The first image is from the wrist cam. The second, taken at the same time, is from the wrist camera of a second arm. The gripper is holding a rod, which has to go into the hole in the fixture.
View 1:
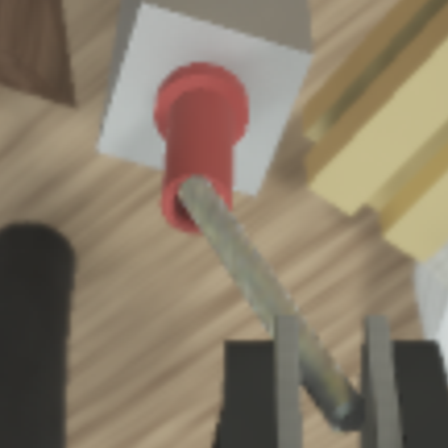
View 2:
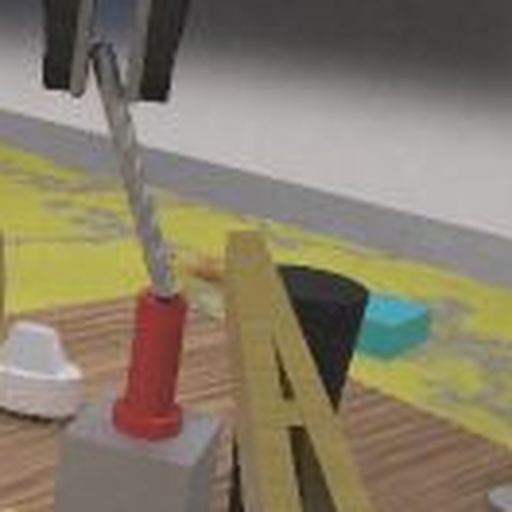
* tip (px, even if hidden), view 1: (193, 187)
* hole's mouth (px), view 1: (196, 207)
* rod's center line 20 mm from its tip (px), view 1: (253, 276)
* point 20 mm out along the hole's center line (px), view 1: (191, 305)
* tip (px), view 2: (166, 296)
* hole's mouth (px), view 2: (163, 294)
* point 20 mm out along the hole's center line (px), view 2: (178, 187)
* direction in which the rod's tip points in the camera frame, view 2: [0.26, 0.94, 0.23]
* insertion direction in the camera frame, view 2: [-0.12, 0.97, 0.23]
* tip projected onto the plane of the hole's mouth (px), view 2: (166, 300)
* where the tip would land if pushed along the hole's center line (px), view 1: (193, 184)
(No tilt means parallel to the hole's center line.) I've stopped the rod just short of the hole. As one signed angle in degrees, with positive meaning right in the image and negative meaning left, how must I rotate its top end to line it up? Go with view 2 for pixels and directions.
22°
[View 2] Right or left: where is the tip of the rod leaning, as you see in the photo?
right
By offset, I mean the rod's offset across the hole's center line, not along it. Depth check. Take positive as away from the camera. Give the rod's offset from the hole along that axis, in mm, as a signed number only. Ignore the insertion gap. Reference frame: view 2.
-3.3
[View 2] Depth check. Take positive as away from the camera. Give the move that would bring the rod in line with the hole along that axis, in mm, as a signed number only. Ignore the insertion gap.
+3.3
